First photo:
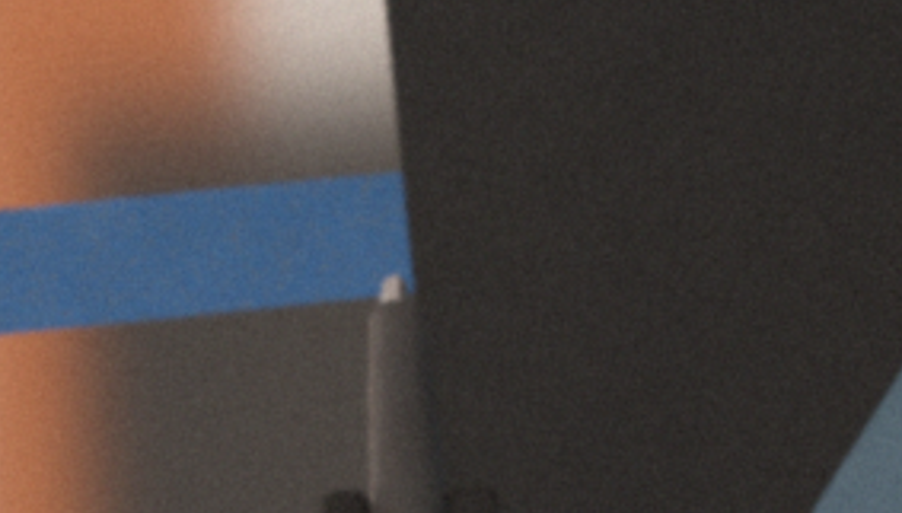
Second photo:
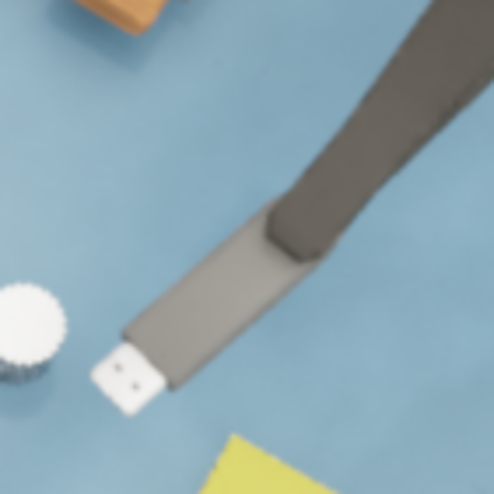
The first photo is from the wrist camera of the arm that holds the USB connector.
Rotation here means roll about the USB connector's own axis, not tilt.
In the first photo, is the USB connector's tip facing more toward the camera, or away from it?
Away
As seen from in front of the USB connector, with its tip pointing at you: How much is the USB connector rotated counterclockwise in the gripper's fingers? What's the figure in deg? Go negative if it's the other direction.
4
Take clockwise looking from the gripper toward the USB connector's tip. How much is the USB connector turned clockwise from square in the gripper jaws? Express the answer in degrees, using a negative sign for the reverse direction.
4
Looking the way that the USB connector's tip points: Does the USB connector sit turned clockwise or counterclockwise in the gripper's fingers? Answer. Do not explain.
Clockwise
